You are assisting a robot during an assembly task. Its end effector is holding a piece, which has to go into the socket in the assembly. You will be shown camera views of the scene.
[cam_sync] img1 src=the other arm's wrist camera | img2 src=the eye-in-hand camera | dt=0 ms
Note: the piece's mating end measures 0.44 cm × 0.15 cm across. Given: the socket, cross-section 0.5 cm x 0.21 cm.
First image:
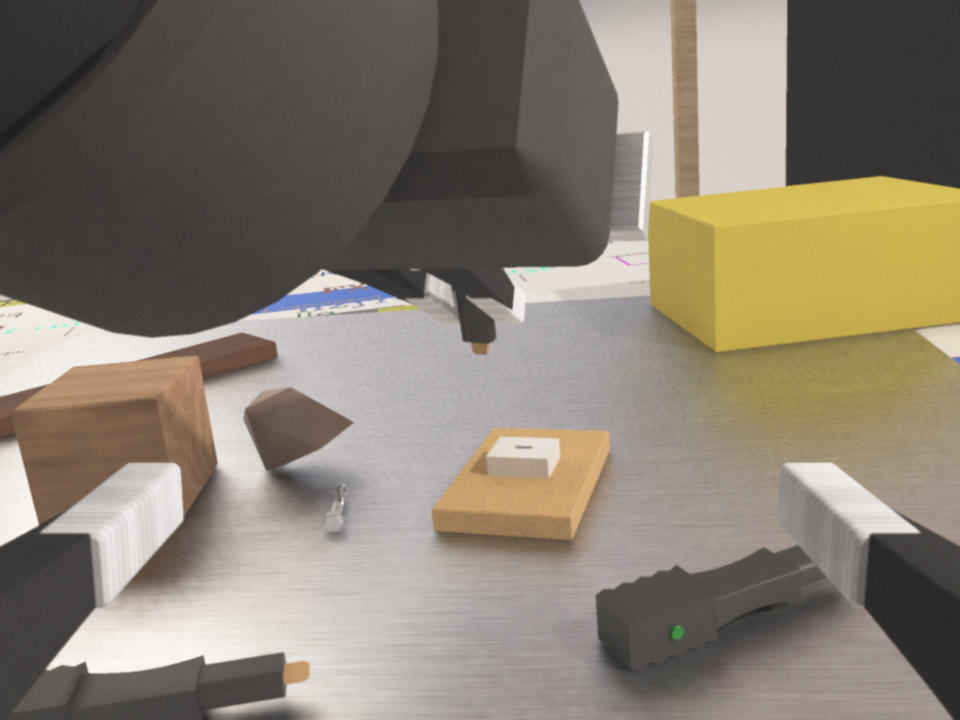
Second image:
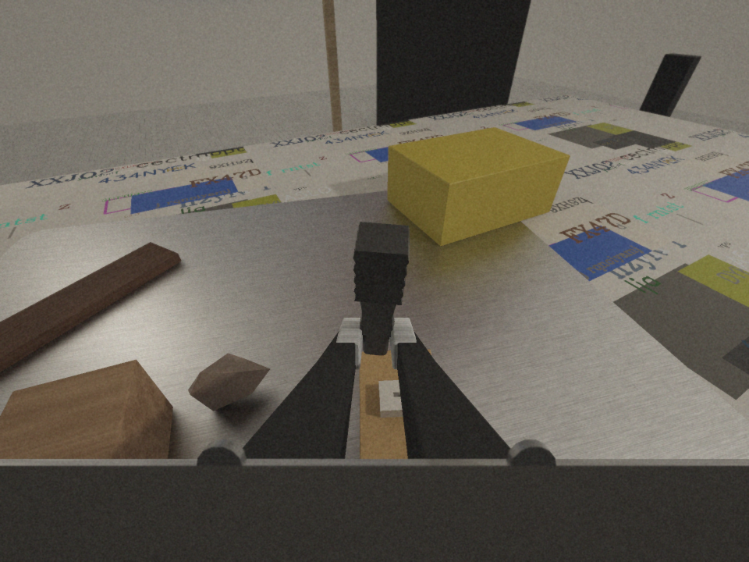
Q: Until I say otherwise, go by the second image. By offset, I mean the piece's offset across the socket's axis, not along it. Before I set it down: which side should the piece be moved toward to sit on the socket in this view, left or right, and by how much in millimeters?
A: Right, 10.2 millimeters
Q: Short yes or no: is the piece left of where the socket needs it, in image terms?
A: Yes
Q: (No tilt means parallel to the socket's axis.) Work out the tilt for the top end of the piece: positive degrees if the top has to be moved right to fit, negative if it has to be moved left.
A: -3°
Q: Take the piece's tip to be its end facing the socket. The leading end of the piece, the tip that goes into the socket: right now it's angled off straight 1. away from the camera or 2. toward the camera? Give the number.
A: 1
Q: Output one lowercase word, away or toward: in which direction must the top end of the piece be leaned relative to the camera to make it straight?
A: away
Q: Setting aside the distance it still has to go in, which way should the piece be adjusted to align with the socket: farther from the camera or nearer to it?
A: Nearer
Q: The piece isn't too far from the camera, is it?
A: Yes, it is.
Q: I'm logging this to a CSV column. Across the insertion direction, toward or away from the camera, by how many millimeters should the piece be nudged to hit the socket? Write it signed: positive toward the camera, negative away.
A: 0.9
